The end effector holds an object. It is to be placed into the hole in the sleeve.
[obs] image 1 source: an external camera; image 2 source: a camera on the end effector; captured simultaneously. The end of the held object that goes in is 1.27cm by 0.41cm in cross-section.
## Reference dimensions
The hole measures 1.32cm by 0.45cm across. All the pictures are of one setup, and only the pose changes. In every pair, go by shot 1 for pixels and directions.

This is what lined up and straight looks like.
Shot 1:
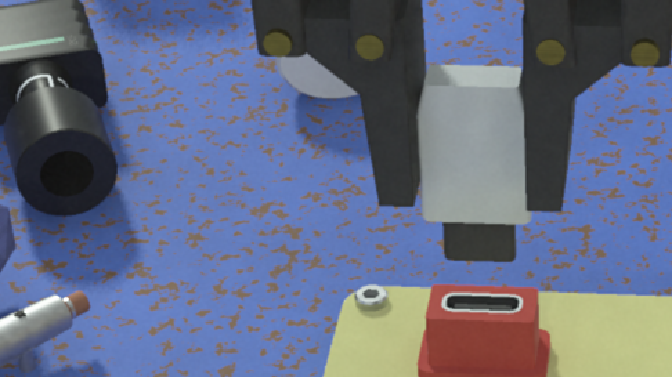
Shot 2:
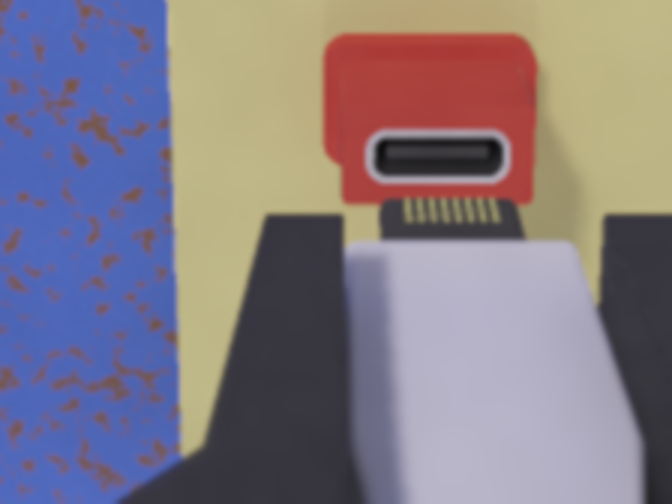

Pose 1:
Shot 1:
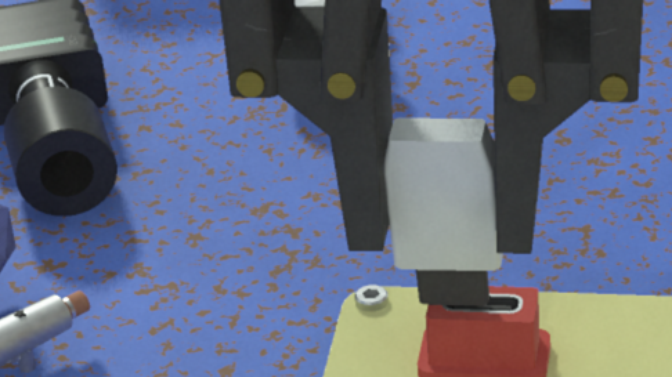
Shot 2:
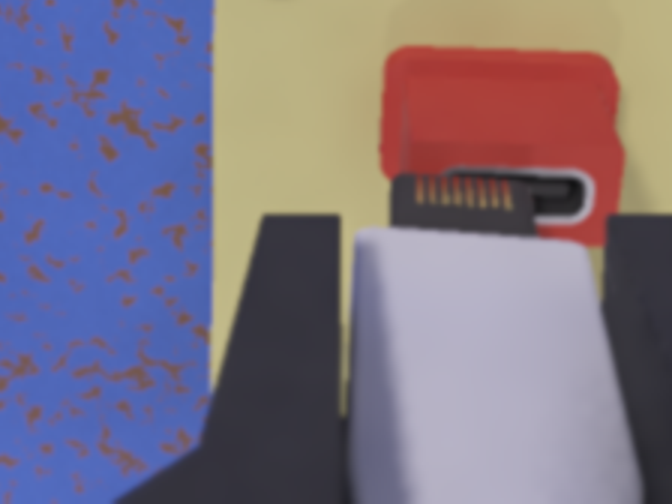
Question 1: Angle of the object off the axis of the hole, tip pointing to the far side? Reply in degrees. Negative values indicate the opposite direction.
2.4
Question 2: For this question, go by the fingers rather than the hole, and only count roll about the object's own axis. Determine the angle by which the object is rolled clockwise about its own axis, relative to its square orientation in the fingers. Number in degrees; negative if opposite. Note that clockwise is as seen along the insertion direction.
3.2
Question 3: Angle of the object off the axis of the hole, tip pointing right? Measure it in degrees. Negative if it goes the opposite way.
2.3
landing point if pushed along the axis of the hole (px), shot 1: (454, 301)

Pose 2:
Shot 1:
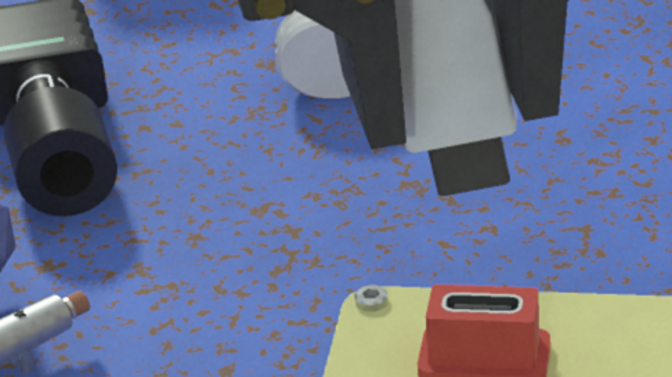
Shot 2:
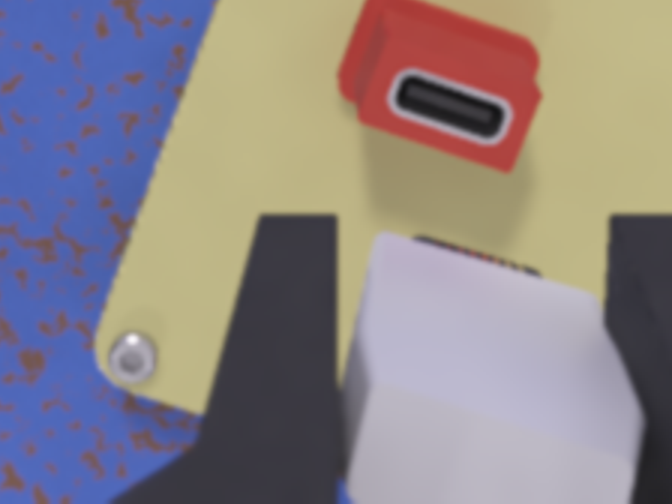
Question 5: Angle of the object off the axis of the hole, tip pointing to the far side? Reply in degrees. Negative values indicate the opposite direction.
-11.1
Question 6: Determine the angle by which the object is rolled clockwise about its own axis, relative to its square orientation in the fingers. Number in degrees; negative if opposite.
14.6
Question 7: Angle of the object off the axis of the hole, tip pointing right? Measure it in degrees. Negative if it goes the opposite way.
9.9
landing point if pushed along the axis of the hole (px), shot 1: (479, 317)

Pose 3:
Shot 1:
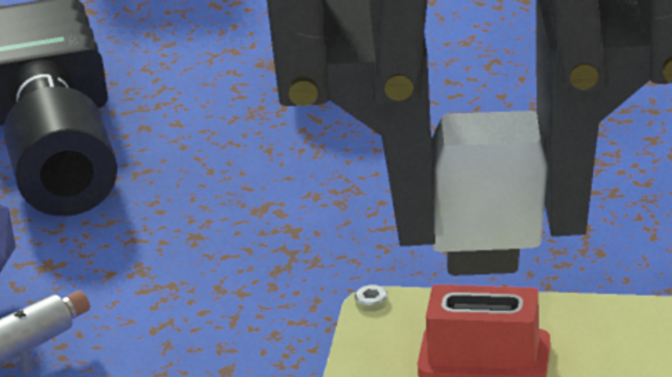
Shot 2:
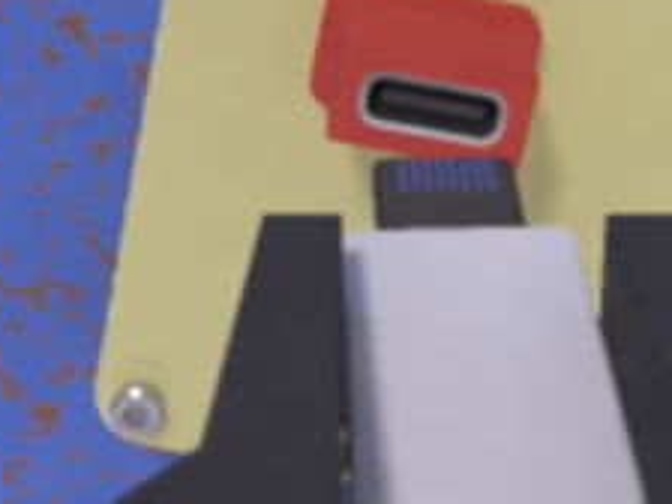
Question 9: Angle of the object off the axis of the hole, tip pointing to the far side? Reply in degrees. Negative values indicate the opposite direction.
17.1
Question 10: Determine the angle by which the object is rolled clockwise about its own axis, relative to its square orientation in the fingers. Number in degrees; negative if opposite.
0.2
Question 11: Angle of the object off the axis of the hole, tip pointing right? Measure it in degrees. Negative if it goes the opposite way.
-3.5
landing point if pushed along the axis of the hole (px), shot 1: (484, 307)

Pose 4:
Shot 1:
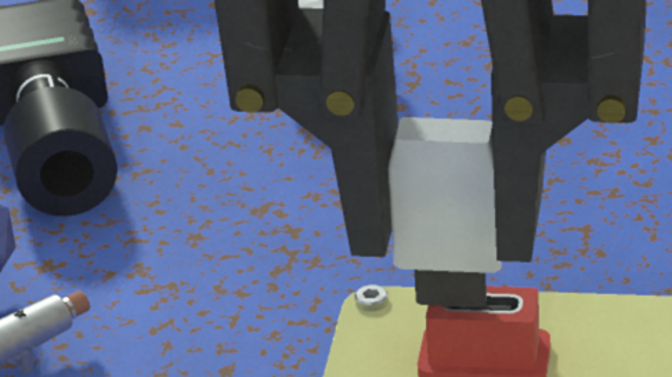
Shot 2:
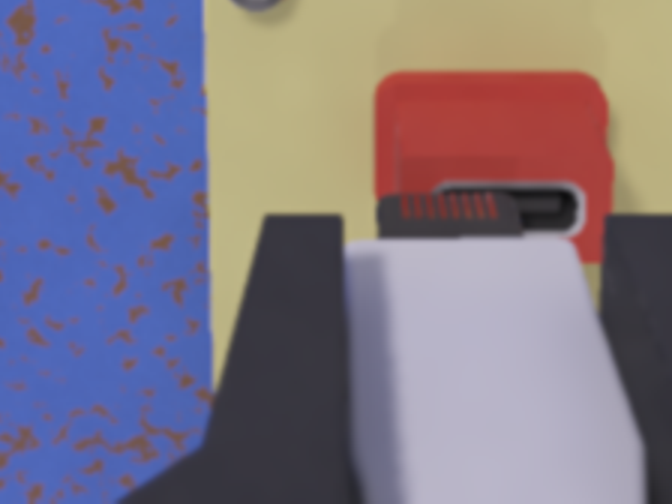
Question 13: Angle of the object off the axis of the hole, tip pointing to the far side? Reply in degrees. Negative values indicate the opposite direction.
2.2
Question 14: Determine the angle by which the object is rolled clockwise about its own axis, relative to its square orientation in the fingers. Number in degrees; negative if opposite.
0.0
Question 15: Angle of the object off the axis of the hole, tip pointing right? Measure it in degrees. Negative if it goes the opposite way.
-0.4
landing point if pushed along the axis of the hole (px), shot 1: (451, 301)

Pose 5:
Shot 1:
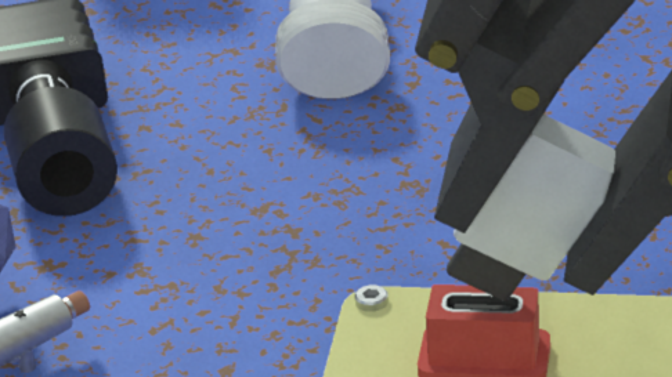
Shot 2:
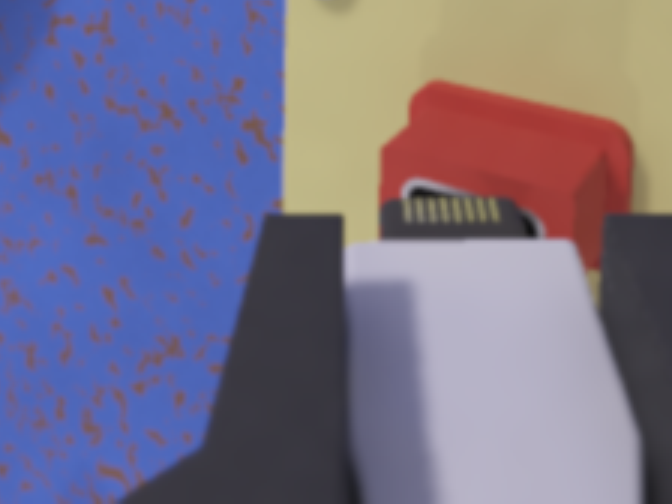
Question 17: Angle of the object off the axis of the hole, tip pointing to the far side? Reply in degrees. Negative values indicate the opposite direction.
8.8
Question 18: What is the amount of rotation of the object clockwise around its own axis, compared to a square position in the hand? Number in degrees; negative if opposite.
-1.0
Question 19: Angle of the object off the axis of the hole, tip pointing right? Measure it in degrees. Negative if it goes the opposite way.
-28.6
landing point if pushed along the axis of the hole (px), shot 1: (478, 296)
